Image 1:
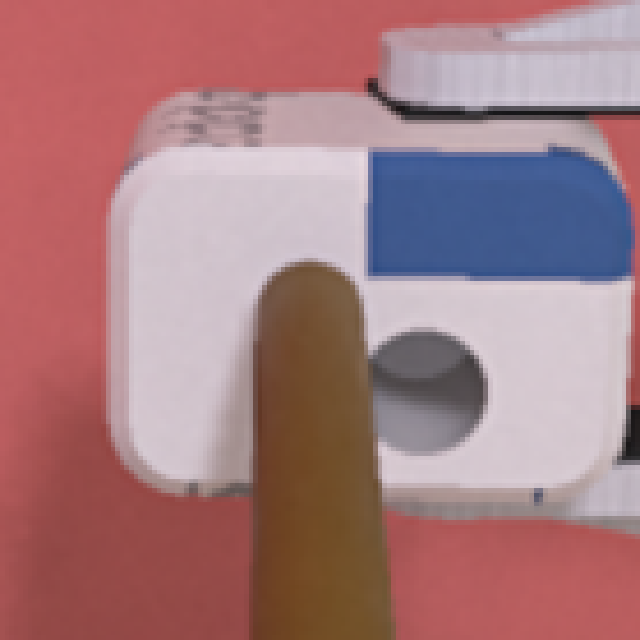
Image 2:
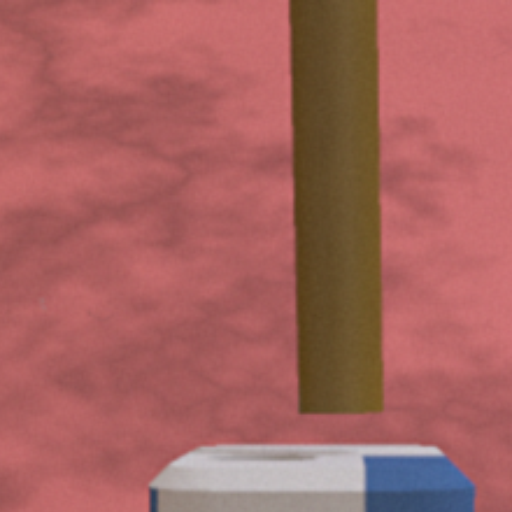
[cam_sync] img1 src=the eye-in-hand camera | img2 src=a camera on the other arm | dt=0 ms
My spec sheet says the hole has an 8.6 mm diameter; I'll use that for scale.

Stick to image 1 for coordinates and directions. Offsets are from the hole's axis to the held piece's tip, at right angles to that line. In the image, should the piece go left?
No

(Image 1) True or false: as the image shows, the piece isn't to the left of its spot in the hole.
False

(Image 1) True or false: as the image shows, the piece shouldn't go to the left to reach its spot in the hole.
True

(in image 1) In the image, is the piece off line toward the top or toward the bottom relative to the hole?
Toward the top
